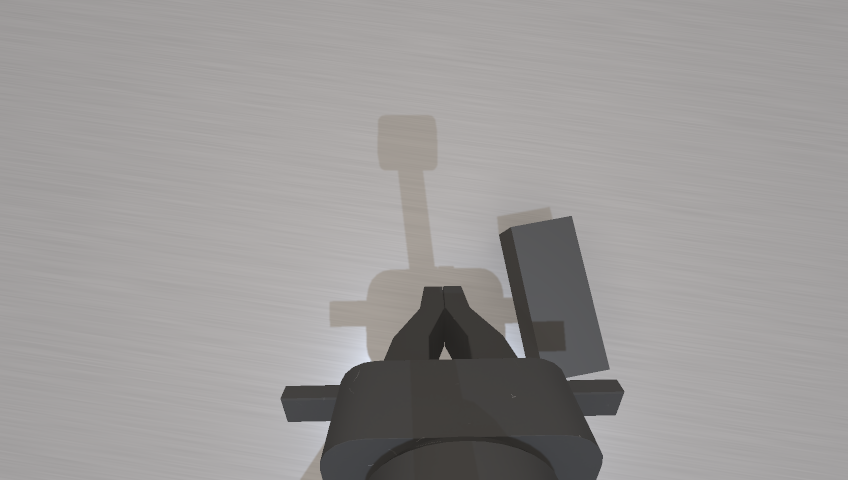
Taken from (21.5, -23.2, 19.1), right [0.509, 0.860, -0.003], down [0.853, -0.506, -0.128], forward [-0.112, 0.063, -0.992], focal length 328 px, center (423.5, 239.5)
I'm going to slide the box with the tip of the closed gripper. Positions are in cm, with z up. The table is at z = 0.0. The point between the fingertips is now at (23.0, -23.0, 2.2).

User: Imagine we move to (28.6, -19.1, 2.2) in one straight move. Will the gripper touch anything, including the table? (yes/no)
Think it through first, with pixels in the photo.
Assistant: Path of the gripper's tip: (442, 305) to (569, 364)
Height above the table: 2.2 cm to 2.2 cm
After 3.9 cm, a finger hits the box at (533, 324).
Answer: yes
